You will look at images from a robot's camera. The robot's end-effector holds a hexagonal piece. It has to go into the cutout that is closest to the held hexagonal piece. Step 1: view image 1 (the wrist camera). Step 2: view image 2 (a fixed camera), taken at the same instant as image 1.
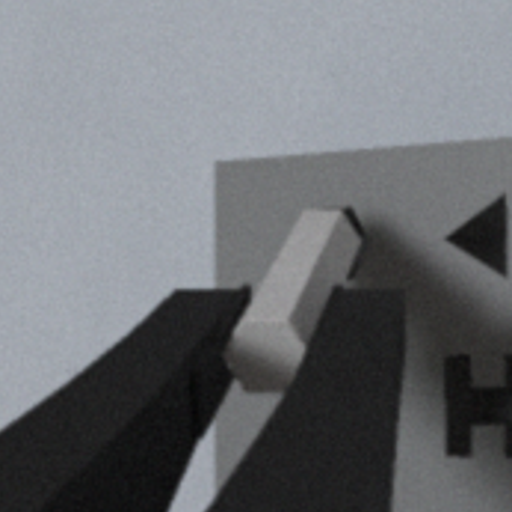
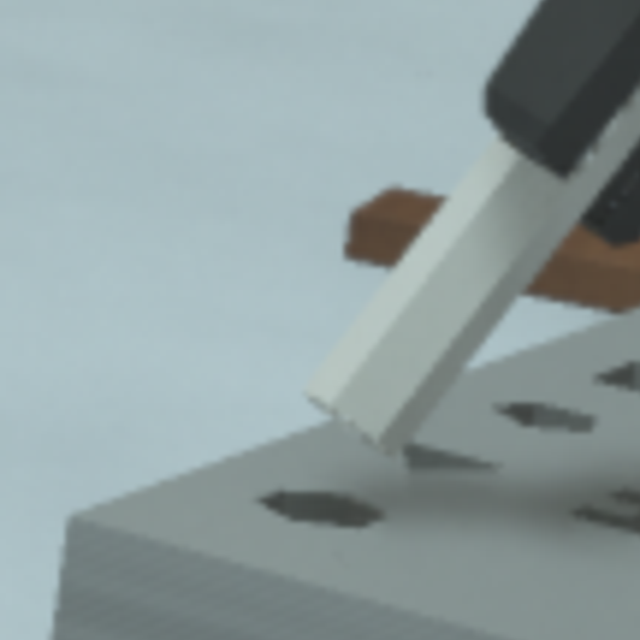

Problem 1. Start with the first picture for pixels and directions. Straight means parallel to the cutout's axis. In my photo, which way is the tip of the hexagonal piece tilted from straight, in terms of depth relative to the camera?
Away from the camera
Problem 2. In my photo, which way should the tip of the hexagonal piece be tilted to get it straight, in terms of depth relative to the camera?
Toward the camera
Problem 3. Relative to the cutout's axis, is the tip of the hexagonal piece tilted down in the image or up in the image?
up
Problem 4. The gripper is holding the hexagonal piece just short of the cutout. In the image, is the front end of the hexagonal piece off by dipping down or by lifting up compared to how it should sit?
up
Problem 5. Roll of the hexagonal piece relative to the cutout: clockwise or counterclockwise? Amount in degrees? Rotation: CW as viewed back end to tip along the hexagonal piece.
clockwise, 6°
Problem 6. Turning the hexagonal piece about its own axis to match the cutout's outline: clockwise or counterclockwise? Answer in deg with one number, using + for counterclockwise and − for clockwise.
6
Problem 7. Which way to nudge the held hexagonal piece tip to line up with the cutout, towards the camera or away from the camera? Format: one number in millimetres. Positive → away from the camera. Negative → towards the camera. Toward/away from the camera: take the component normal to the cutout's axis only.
2.5
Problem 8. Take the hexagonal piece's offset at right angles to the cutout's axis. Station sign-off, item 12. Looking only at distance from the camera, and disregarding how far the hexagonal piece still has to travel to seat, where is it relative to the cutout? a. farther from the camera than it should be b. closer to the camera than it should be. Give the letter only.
b
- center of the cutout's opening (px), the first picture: (335, 244)
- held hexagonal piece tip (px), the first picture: (324, 240)
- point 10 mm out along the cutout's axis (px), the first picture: (279, 240)
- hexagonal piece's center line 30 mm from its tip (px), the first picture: (280, 330)
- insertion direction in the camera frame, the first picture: [0.48, 0.06, 0.88]
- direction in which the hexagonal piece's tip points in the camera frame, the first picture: [0.00, -0.25, 0.97]
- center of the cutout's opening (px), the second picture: (321, 507)
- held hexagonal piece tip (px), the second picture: (346, 426)
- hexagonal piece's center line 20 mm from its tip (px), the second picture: (520, 199)
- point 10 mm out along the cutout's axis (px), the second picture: (342, 368)
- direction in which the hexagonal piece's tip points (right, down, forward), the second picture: [-0.61, 0.79, -0.07]
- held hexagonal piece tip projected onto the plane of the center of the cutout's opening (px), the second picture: (335, 501)
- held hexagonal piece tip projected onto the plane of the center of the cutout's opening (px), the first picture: (353, 242)
